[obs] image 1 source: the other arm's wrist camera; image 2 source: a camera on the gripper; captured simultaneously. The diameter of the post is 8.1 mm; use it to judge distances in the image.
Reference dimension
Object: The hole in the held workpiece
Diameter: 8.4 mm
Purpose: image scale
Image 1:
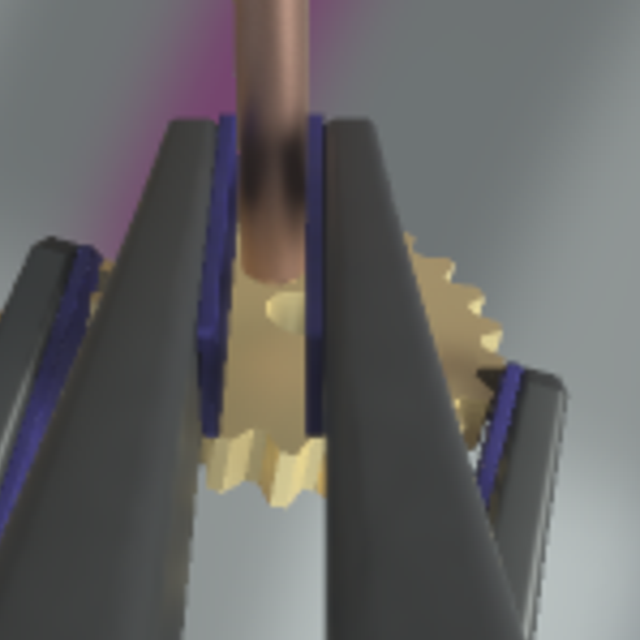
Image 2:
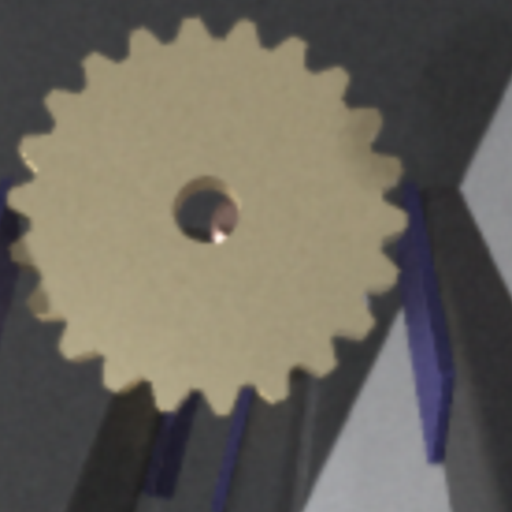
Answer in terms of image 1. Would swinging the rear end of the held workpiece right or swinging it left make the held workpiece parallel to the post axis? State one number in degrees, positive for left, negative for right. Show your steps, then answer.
Leading end at [300, 312]
10 mm back along its center line: [288, 376]
If it were straight, that would be at [301, 381]
The difference has a component of 13.0 px left
At about 8.14 px/mm, that's 13.0 / 8.14 = 1.6 mm
Its rear end leans asin(1.6 / 10) = 9° that way, so its leading end points right
Answer: -9
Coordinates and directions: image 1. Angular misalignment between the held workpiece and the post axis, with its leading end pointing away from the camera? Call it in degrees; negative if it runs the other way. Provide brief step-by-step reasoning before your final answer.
Leading end at [300, 312]
10 mm back along its center line: [288, 376]
If it were straight, that would be at [301, 381]
The difference has a component of 3.9 px away from the camera
At about 4.71 px/mm, that's 3.9 / 4.71 = 0.8 mm
Its rear end leans asin(0.8 / 10) = 5° that way, so its leading end points towards the camera
Answer: -5
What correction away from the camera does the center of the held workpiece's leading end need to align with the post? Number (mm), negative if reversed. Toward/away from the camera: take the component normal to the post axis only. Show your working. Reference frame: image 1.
Image 1: leading end at [300, 312], post at [275, 272]
Image 2: leading end at [208, 220], post at [239, 223]
Let g be the gap along the axis, d the offset away from image 1's camera, and s the offset to the right in image 1
s ≈ 3.0 mm
In image 1 it looks 4.8 mm out along the axis: 0.86 g - 0.51 d + 0.01 s = 4.8
In image 2 it looks 2.3 mm across the axis (down is positive): -0.91 d + 0.41 s = 2.3
Solving: g = 4.8 mm, d = -1.2 mm
Answer: 1.2
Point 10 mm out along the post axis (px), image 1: [276, 343]
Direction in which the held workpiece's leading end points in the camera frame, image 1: [0.16, -0.84, -0.51]
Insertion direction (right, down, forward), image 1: [0.00, -0.89, -0.45]
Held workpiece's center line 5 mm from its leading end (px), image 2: [207, 213]
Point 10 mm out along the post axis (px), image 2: [225, 211]
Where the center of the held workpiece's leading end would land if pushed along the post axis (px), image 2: [216, 226]
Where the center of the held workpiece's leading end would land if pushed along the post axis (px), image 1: [300, 277]
